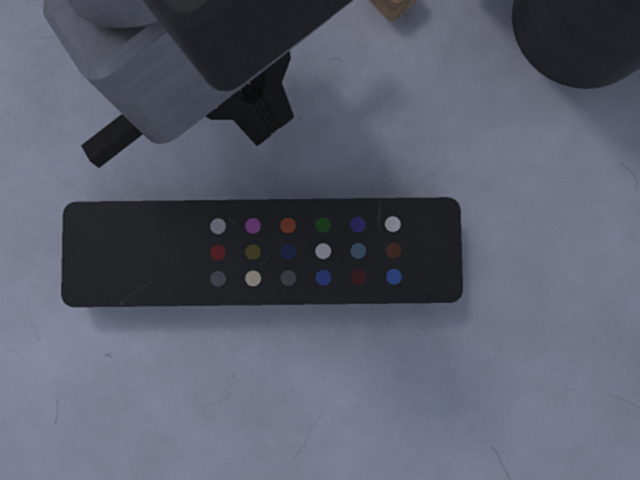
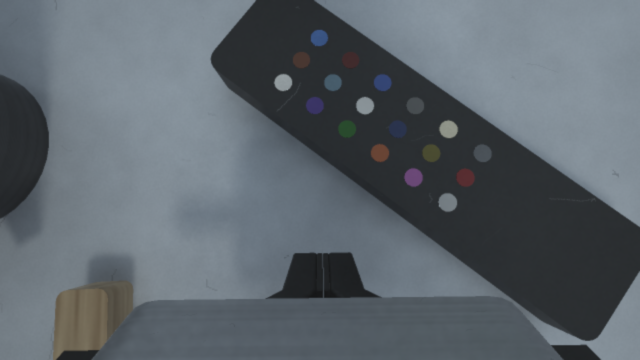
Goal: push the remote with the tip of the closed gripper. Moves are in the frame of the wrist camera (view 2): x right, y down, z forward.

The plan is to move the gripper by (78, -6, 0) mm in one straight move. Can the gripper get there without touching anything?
No.

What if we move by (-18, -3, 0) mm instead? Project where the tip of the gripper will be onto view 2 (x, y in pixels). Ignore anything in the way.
(276, 259)
